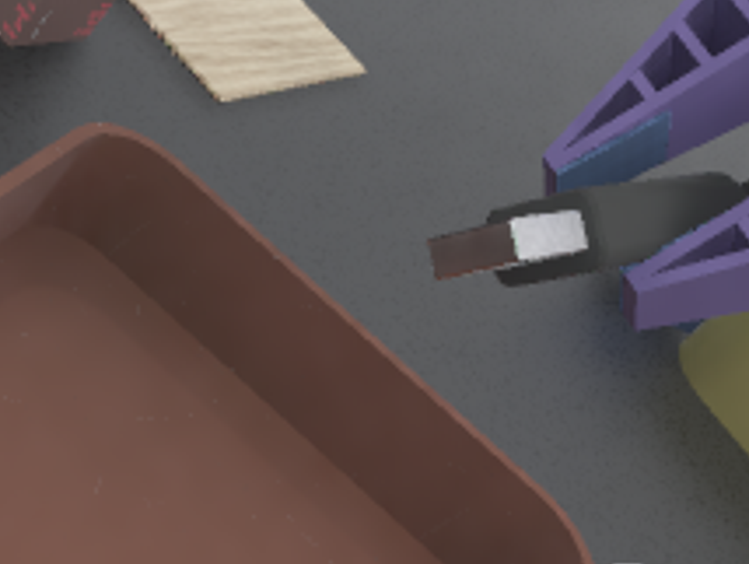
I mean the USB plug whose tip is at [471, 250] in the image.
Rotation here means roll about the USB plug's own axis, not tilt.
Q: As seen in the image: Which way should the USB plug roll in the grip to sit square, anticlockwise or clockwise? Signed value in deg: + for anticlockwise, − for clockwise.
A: 28
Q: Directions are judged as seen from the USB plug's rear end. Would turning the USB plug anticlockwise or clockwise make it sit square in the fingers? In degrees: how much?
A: clockwise, 28 degrees
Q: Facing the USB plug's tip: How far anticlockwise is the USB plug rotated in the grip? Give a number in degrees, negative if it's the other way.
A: -28
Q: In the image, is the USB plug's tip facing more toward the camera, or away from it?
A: toward
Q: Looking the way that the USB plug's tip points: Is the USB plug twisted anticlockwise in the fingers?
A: yes
